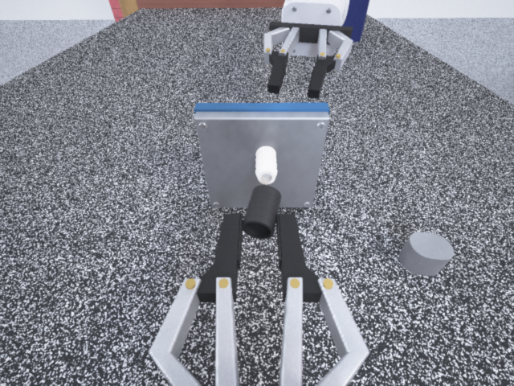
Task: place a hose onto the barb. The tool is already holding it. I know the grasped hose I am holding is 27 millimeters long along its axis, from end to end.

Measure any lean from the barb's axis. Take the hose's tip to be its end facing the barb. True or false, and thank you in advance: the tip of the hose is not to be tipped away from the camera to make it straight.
False

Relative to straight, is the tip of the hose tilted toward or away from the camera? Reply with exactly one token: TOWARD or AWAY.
TOWARD
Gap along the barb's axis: 16.5 mm
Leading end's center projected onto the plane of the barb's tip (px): [266, 177]
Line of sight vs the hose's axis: 51.9°
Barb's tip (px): [266, 177]
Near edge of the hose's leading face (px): [266, 184]

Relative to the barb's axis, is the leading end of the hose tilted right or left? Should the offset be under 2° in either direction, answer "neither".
Right

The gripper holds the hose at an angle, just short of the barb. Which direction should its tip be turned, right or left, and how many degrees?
Left, 12.8 degrees
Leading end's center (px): [266, 194]
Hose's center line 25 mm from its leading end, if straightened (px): [267, 225]
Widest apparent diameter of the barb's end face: 17 px
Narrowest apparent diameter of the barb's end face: 13 px

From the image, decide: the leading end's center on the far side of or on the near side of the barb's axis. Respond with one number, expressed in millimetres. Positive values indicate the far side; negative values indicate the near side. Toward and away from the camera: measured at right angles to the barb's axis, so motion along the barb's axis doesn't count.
-0.1

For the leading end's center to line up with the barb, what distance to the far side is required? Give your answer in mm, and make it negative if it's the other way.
+0.1
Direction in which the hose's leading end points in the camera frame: [0.22, -0.75, 0.62]
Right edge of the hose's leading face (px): [281, 196]
